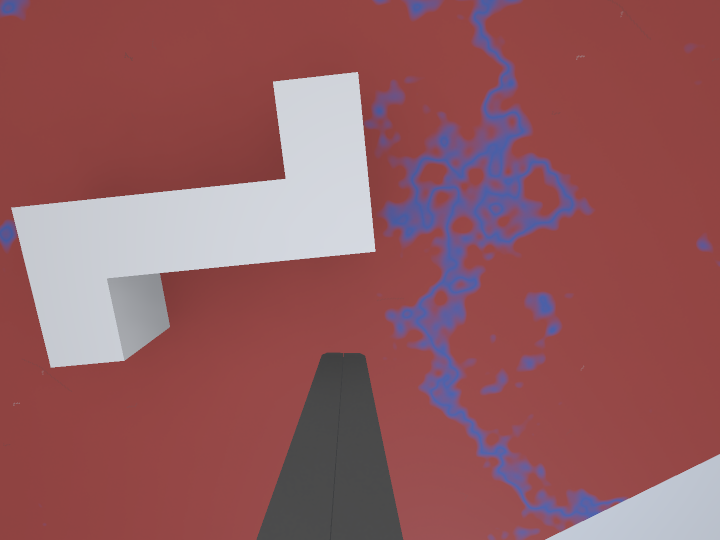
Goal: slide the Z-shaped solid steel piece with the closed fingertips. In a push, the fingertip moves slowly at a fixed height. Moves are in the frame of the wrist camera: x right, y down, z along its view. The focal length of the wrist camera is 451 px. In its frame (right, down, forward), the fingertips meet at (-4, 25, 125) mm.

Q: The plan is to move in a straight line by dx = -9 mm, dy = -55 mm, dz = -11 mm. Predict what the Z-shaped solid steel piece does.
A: It slides, and turns counterclockwise by about 25° (seen from above).
